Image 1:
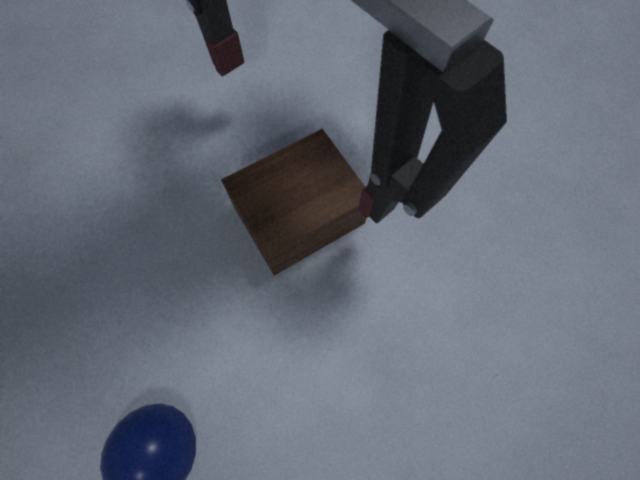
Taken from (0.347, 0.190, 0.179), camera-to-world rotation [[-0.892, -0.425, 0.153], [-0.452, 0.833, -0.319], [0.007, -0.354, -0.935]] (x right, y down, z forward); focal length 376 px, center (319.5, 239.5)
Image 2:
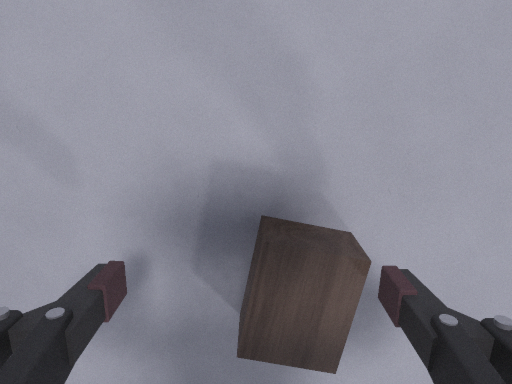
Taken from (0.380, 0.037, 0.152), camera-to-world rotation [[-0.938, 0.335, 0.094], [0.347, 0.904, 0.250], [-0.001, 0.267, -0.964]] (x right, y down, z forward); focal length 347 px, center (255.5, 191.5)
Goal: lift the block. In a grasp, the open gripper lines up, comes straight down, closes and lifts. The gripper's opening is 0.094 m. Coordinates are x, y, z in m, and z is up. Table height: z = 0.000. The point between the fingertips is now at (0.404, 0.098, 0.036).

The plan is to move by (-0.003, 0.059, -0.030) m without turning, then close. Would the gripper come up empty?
Yes.

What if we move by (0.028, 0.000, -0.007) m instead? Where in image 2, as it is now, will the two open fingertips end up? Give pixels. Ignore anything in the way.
(70, 289) and (305, 293)

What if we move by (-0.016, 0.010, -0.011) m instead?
(182, 272) and (414, 276)
